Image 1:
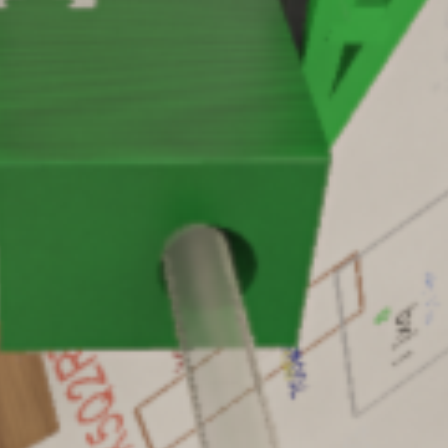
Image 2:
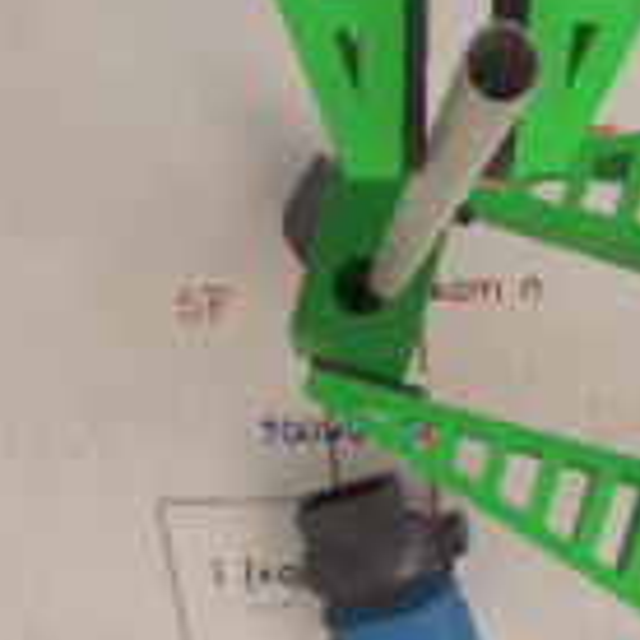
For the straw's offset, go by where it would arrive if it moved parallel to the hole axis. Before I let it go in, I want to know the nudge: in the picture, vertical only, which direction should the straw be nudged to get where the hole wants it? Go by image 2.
Down
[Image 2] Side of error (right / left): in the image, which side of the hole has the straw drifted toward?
Right
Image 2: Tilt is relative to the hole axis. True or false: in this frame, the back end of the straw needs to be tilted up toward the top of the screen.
True
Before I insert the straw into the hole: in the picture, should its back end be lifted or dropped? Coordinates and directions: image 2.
Lifted
